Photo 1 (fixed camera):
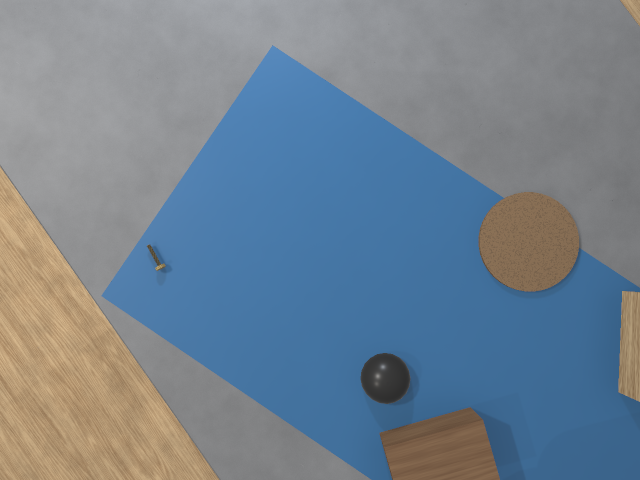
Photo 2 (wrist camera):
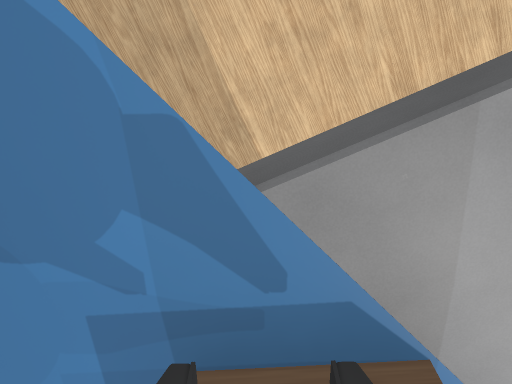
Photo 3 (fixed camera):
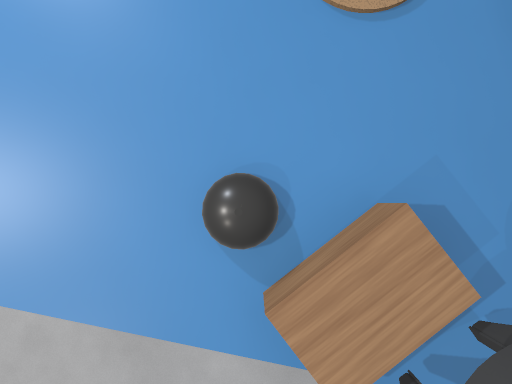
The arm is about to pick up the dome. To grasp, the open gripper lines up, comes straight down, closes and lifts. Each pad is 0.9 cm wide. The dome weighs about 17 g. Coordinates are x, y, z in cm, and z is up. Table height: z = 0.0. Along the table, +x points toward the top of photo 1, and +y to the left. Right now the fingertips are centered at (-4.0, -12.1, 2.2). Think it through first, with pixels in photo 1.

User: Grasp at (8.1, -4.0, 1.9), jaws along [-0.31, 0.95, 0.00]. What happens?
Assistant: Open fingertips: (359, 382) and (400, 368)
Their height above the table: 1.9 cm
Way in: clear.
The fingers overlap it by 0.4 cm from their tips.
They meet a corner or a slope.
That's too steep for friction to hold.
Answer: It slips out of the fingers as they lift.
